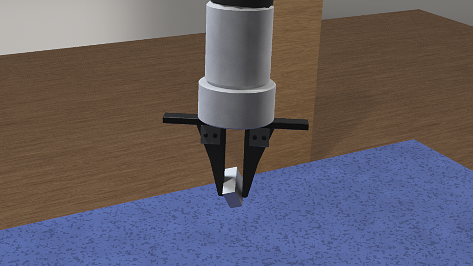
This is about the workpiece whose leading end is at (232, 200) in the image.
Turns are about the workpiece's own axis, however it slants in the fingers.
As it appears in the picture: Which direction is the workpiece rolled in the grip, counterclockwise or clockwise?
counterclockwise
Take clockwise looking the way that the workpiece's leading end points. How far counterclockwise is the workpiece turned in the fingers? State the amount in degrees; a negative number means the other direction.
-19.7
